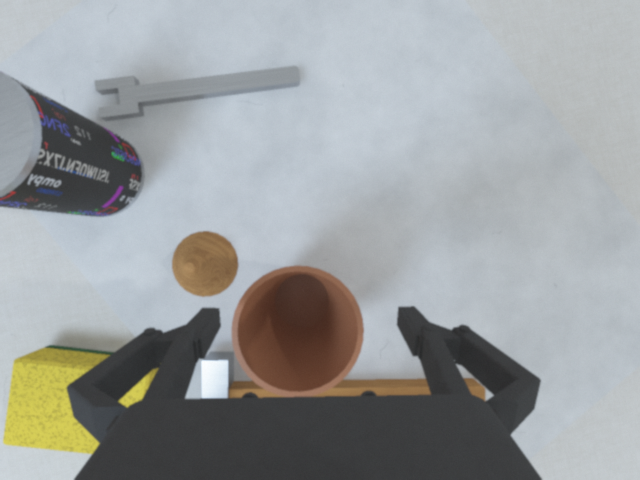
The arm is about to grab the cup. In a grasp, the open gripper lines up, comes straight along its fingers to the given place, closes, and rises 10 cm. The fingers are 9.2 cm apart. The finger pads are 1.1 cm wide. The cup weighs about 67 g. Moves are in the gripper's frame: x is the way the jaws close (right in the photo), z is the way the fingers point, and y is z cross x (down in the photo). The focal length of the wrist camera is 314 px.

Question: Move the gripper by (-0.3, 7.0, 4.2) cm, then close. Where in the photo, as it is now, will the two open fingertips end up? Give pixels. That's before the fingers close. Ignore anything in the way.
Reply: (239, 376) and (369, 374)

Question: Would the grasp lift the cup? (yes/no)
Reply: no

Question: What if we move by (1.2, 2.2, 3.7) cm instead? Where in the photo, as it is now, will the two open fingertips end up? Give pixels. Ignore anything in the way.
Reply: (257, 318) and (397, 317)

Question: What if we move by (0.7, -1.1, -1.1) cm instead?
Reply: (226, 307) and (418, 305)

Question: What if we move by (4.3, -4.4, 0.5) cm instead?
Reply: (303, 231) and (484, 231)

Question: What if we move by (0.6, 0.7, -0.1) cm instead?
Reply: (232, 329) and (408, 328)

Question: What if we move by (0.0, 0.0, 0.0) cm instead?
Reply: (220, 317) and (397, 315)

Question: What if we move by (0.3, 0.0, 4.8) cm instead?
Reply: (244, 281) and (381, 281)

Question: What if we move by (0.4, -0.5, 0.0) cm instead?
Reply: (228, 308) and (406, 306)

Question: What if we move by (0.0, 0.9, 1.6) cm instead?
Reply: (229, 317) and (388, 316)
